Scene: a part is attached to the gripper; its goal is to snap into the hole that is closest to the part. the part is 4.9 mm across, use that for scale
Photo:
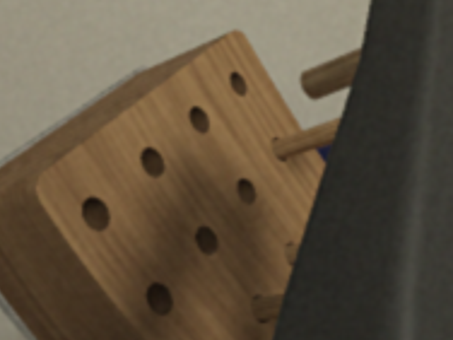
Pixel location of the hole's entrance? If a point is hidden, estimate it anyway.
[152, 162]
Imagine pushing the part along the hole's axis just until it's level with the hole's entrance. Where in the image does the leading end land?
[150, 143]
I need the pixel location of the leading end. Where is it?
[308, 86]
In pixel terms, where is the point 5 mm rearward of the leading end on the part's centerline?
[334, 75]
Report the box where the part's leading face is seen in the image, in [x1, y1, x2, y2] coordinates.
[298, 71, 318, 100]
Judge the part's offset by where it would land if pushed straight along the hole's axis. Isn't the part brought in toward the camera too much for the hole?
No
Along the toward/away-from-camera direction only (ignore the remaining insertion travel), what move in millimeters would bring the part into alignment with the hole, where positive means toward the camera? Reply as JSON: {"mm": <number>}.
{"mm": 1.3}
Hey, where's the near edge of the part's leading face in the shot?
[300, 88]
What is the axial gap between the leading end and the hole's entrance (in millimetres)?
37.7
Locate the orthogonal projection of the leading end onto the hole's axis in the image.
[313, 107]
